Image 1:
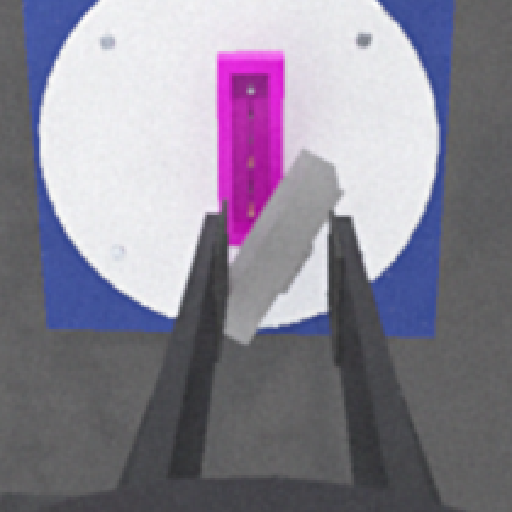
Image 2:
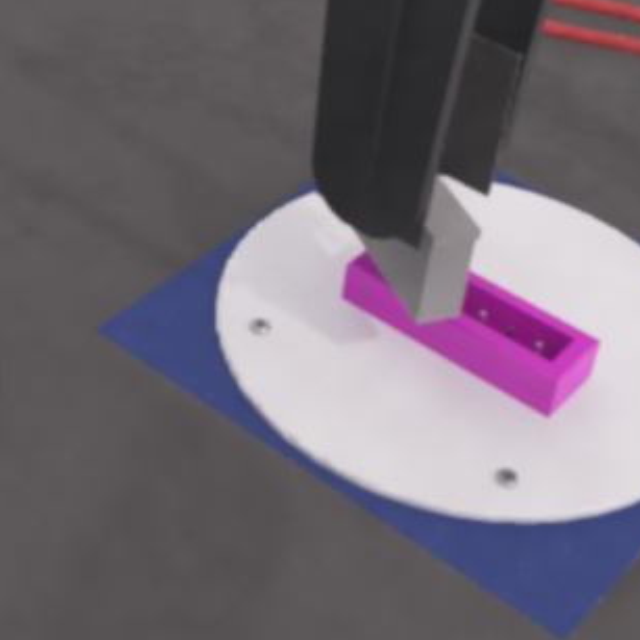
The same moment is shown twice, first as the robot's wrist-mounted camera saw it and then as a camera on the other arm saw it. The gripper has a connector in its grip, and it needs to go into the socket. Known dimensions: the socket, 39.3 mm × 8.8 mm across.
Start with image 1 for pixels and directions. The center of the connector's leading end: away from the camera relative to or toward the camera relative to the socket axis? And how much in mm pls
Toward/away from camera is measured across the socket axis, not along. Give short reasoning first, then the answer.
Image 1: leading end at x=275, y=225, socket at x=250, y=155
Image 2: leading end at x=390, y=253, socket at x=471, y=299
Let g be the gap along the axis, d the offset away from image 1's camera, and s the offset to the right in image 1
s ≈ 6.1 mm
In image 1 it looks 15.6 mm out along the axis: 0.3 g + 0.95 d - 0.05 s = 15.6
In image 2 it looks 5.0 mm out along the axis: 0.78 g + 0.28 d - 0.57 s = 5.0
Solving: g = 5.5 mm, d = 15.0 mm
Answer: away, 15.0 mm
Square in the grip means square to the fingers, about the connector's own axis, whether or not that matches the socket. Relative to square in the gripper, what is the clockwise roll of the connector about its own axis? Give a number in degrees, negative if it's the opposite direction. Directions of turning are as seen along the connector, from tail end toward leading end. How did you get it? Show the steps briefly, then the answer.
Across its leading end, its midline runs from x=259, y=216 to x=291, y=234
Square in the fingers, that would run from x=256, y=225 to x=293, y=225
So it's rolled about 30° clockwise
Answer: 30
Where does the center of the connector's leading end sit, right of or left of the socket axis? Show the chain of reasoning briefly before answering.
Leading end at x=275, y=225, socket at x=250, y=155
Gap along the axis ≈ 5.5 mm
Pushed straight in, it lands at x=275, y=216
Its miss has a component of 26.3 px right
Scale that way ≈ 4.29 px/mm
Offset = 26.3 / 4.29 = 6.1 mm
Answer: right
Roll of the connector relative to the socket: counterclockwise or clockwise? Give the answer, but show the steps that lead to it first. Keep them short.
Across its leading end, its midline runs from x=259, y=216 to x=291, y=234
Matched to the socket, that would run from x=256, y=225 to x=293, y=225
So it's rolled about 30° clockwise
Answer: clockwise
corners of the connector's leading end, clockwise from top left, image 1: x=302, y=146, x=335, y=164, x=249, y=300, x=218, y=283
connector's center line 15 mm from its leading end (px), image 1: x=275, y=251
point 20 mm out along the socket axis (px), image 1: x=248, y=184
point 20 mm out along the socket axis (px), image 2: x=489, y=215
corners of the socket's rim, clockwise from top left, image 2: x=371, y=262, x=397, y=242, x=575, y=339, x=551, y=362
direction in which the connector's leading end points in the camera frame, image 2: [-0.05, 0.81, 0.58]
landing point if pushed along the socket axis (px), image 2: x=386, y=276
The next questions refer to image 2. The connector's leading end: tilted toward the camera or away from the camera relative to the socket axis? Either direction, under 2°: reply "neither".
neither
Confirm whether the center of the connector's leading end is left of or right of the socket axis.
left
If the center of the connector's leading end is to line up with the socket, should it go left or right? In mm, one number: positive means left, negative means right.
-16.1
